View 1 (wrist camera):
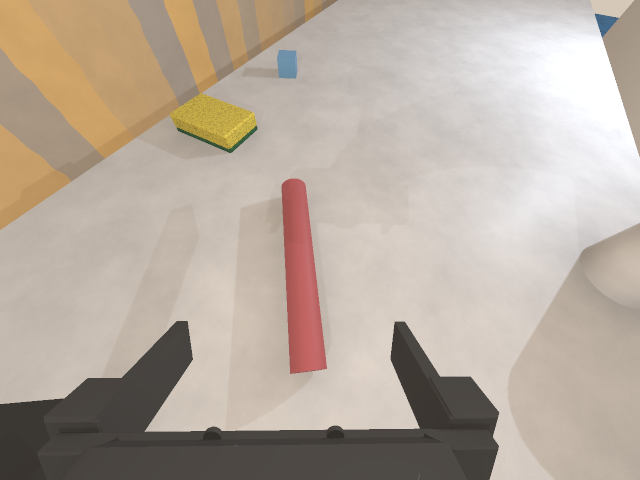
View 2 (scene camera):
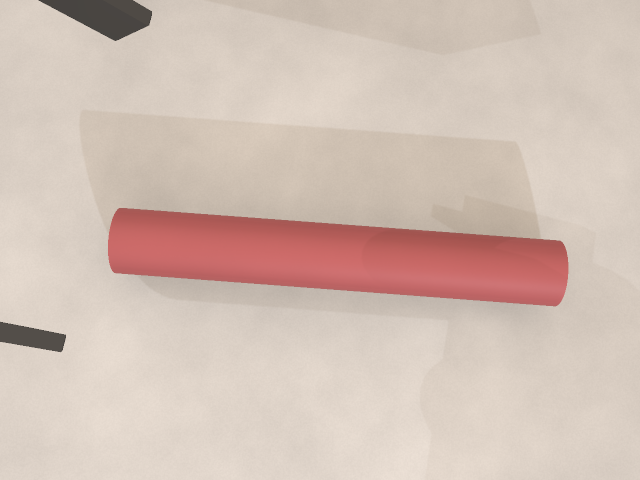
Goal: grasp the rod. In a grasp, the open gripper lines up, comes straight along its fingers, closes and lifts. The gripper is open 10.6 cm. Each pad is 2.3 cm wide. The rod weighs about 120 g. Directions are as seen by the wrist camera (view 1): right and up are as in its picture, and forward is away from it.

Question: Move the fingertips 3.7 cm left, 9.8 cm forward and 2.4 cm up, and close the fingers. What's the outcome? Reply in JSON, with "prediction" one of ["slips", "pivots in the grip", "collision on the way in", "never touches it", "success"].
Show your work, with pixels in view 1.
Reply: Open fingertips: (209, 269) and (321, 270)
Their height above the table: 2.2 cm
Way in: clear.
The fingers overlap it by 2.2 cm from their tips.
Width at the pads: 2.9 cm
Once gripped, the pads press on it head-on.
Weight: about 120 g
Center of mass: (299, 259)
The pads can hold that.
Answer: {"prediction": "success"}
